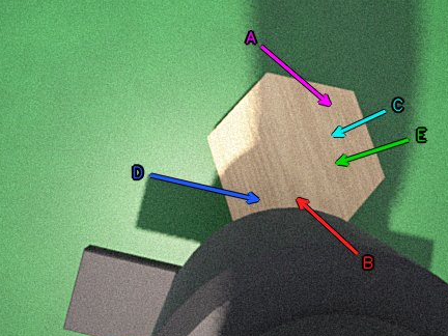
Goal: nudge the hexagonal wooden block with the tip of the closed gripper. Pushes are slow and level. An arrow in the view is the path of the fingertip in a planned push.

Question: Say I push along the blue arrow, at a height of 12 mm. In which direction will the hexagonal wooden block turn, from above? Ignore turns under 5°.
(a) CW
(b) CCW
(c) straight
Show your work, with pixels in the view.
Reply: The push goes from (151, 175) to (257, 199).
In the view, it goes mostly right.
The center of mass is at (290, 156).
The push's line passes below the center of mass.
Pushing right, below the center of mass, turns it counterclockwise.
Answer: b
